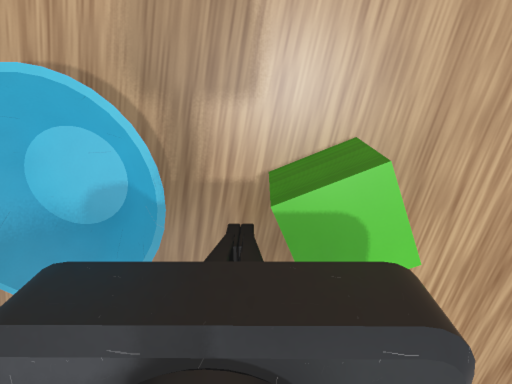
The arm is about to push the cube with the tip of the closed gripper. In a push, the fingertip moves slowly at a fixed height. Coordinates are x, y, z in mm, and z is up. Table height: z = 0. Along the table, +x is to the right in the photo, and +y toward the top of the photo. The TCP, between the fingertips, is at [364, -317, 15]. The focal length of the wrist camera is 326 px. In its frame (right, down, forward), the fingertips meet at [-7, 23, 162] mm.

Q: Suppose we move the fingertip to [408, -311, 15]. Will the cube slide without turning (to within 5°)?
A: No.

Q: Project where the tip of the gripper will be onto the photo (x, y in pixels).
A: [331, 228]

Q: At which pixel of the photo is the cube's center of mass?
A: [335, 212]

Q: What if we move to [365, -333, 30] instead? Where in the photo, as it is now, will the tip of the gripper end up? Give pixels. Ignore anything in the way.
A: [243, 283]

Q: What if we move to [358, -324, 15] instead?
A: [231, 250]

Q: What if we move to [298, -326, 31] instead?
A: [99, 270]

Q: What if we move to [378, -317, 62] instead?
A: [274, 299]

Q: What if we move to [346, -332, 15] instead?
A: [208, 264]

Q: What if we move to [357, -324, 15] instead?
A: [229, 250]
